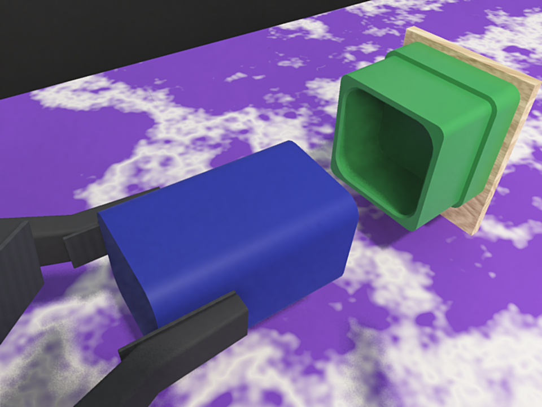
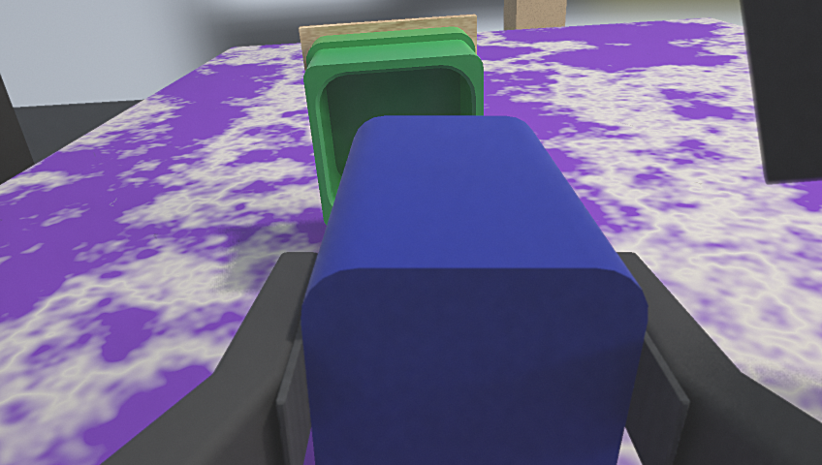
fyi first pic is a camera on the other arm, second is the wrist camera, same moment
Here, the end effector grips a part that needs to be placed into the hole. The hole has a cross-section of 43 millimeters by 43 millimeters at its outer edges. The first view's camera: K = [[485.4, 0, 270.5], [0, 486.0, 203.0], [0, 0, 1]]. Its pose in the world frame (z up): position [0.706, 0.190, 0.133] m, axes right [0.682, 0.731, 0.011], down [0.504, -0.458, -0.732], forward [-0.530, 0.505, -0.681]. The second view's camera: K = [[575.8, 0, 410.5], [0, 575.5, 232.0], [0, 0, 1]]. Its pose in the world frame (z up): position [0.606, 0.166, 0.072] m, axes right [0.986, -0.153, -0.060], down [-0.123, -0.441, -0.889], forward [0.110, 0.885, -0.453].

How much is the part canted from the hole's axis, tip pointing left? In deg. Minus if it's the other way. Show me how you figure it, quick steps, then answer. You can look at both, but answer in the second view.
Tip at [443, 202]
50 mm back along its center line: [459, 334]
If it were straight, that would be at [478, 338]
The difference has a component of 18.0 px left
At about 6.72 px/mm, that's 18.0 / 6.72 = 2.7 mm
Its rear end leans asin(2.7 / 50) = 3° that way, so its tip points right
=> -3
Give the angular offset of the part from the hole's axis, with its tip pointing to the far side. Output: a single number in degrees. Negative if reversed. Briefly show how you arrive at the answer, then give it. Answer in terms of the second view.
Tip at [443, 202]
50 mm back along its center line: [459, 334]
If it were straight, that would be at [478, 338]
The difference has a component of 7.0 px to the near side
At about 5.39 px/mm, that's 7.0 / 5.39 = 1.3 mm
Its rear end leans asin(1.3 / 50) = 1° that way, so its tip points to the far side
=> 1
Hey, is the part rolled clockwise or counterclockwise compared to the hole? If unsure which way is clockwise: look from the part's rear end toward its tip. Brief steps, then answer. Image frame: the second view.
Across its tip, its midline runs from [355, 202] to [531, 202]
Matched to the hole, that would run from [355, 207] to [531, 197]
So it's rolled about 3° clockwise
=> Clockwise
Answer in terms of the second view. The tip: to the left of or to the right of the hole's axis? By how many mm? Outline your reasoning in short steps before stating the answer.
Tip at [443, 202], hole at [399, 147]
Gap along the axis ≈ 41.4 mm
Pushed straight in, it lands at [427, 145]
Its miss has a component of 28.5 px right
Scale that way ≈ 3.44 px/mm
Offset = 28.5 / 3.44 = 8.3 mm
=> 8.3 mm right
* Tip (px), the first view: [312, 210]
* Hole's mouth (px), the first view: [378, 154]
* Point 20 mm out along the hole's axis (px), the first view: [341, 173]
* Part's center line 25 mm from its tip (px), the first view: [251, 238]
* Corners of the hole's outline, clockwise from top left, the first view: [346, 82], [436, 134], [409, 224], [335, 169]
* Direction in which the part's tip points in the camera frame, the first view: [0.83, -0.36, 0.43]
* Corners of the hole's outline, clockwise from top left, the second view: [315, 77], [471, 66], [473, 208], [334, 219]
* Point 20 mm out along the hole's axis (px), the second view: [402, 171]
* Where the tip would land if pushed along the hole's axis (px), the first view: [394, 165]
